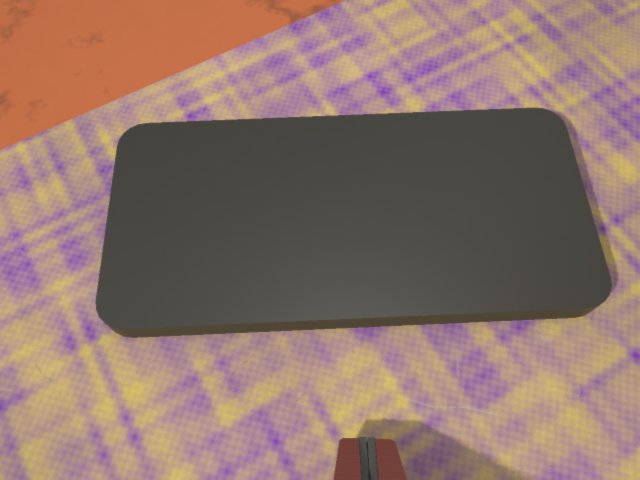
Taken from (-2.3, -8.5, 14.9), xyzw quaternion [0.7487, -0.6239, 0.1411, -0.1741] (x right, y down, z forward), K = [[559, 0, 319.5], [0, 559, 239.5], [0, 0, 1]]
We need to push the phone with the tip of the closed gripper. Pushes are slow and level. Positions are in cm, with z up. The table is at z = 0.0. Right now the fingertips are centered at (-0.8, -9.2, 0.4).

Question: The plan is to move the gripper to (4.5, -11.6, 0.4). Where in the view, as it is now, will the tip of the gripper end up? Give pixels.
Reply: (478, 268)

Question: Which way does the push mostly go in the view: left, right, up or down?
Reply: up

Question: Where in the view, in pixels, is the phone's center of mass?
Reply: (348, 214)

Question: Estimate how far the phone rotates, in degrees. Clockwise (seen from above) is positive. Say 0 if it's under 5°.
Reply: -13
